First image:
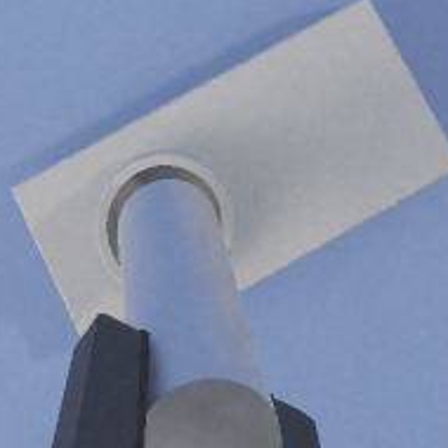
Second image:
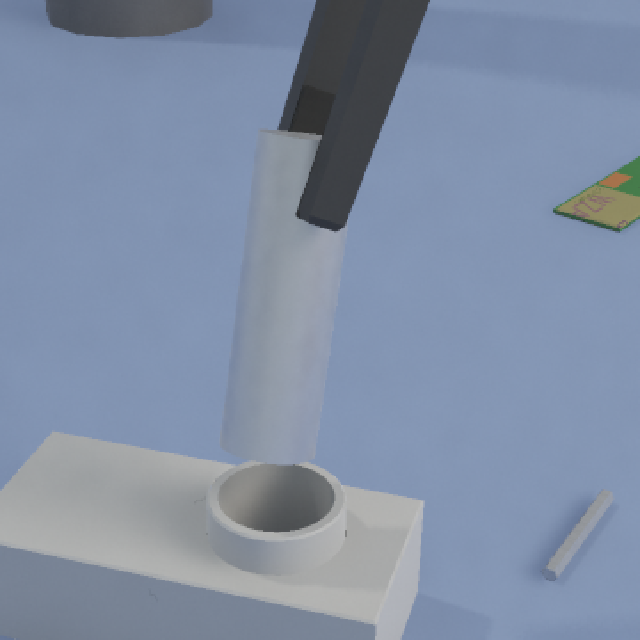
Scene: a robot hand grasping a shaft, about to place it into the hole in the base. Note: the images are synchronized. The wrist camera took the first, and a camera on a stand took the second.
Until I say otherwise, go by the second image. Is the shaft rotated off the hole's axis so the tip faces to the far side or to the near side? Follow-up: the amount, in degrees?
Near side, 16°

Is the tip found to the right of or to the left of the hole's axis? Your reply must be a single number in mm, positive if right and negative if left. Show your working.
Tip at (267, 448), hole at (276, 496)
Gap along the axis ≈ 10.2 mm
Pushed straight in, it lands at (267, 497)
Its miss has a component of 8.7 px left
Scale that way ≈ 5.78 px/mm
Offset = 8.7 / 5.78 = 1.5 mm
So: -1.5

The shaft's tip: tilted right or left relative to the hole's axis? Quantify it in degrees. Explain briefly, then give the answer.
Tip at (267, 448)
50 mm back along its center line: (307, 150)
If it were straight, that would be at (265, 168)
The difference has a component of 42.6 px right
At about 6.51 px/mm, that's 42.6 / 6.51 = 6.5 mm
Its rear end leans asin(6.5 / 50) = 7° that way, so its tip points left
So: Left, 7°
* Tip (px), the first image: (167, 227)
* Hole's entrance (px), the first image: (165, 225)
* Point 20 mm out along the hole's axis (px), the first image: (161, 247)
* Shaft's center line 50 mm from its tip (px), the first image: (205, 434)
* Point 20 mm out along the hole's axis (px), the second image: (276, 397)
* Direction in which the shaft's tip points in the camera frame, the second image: [-0.13, 0.96, 0.25]
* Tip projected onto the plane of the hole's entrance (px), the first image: (169, 217)
